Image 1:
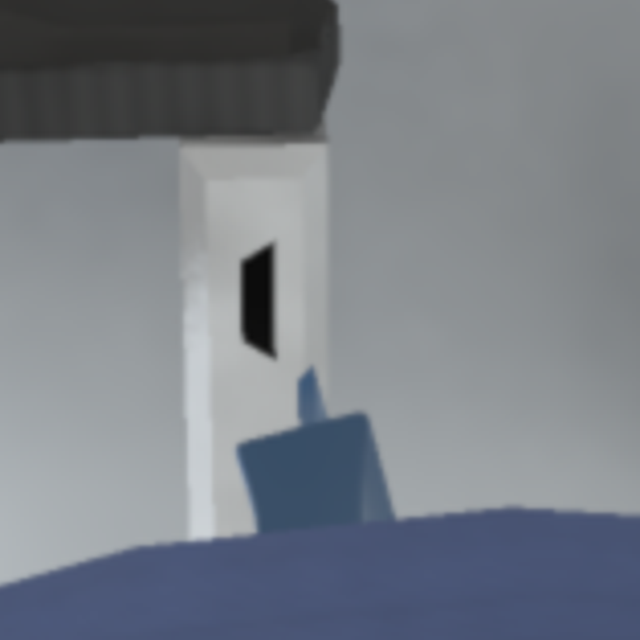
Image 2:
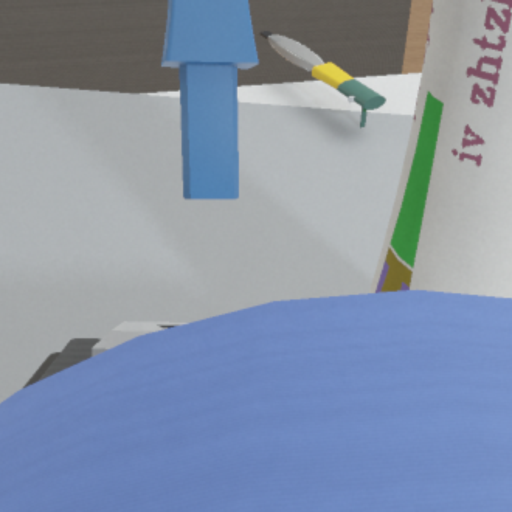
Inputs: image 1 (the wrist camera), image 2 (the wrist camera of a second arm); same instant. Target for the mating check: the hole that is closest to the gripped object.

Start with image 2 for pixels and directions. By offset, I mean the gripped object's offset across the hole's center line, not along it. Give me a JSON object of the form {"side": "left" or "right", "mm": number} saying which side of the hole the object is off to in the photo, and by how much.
{"side": "right", "mm": 3.2}
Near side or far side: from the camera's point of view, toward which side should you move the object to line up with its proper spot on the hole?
Near side
